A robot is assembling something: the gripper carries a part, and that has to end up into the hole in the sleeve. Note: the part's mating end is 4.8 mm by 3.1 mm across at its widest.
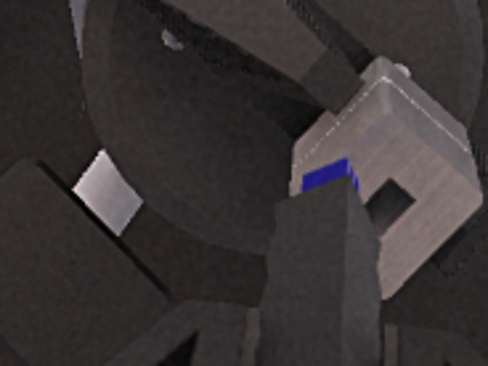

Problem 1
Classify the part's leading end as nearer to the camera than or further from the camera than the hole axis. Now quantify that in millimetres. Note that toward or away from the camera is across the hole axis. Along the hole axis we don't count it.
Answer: nearer, 5 mm

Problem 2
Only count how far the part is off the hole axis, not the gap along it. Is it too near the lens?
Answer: Yes

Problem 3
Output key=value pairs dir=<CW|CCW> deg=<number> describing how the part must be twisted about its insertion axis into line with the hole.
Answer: dir=CCW deg=24

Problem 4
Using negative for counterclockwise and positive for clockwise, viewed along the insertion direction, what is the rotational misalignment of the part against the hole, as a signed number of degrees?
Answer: +24°

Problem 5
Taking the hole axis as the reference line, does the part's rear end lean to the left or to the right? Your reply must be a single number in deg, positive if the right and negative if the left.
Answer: -1

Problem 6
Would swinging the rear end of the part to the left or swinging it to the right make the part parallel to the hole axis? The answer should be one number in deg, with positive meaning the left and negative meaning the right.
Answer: -1

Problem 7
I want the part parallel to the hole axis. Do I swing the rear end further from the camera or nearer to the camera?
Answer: nearer

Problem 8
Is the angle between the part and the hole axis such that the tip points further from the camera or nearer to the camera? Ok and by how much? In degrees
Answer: nearer, 2°
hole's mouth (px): [385, 207]
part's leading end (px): [331, 178]
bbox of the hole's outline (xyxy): [353, 176, 416, 237]
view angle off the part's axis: 20°
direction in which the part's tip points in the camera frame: [0.11, -0.20, 0.97]
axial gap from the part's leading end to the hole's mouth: 5 mm
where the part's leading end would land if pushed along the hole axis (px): [331, 161]
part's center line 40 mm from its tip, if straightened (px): [329, 340]
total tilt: 2°
